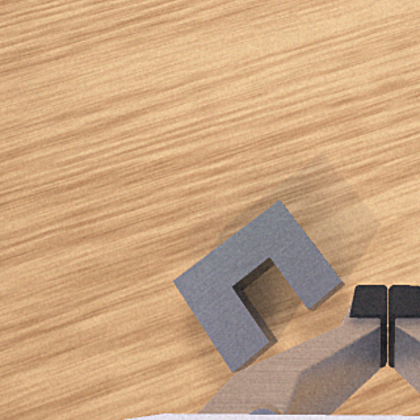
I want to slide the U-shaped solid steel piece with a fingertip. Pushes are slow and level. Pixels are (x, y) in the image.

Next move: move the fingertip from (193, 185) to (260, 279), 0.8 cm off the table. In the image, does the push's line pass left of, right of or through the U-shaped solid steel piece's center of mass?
Through it

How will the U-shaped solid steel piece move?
It slides along with almost no turn.
